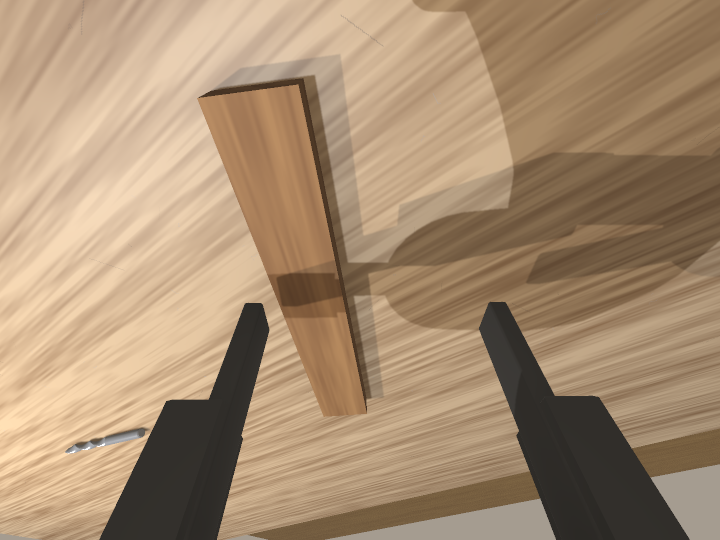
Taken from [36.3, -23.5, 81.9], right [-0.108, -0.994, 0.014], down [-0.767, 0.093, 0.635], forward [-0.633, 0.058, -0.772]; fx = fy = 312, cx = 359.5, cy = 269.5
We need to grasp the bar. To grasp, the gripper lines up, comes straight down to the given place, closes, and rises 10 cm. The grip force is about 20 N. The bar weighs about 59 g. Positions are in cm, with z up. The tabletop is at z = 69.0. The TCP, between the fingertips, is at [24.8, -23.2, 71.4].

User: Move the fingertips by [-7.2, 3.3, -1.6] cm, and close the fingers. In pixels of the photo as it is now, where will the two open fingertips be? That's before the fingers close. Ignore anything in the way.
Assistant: [255, 373] and [410, 372]

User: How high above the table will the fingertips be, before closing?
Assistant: 0.9 cm

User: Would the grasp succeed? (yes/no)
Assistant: yes
